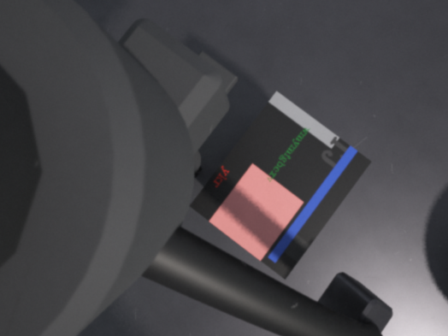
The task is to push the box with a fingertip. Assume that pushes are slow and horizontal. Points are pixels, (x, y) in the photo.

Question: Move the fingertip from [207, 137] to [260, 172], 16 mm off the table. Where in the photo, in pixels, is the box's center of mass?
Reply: [274, 181]

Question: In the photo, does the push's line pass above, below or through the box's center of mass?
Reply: Through it

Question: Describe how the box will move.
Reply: It slides along with almost no turn.
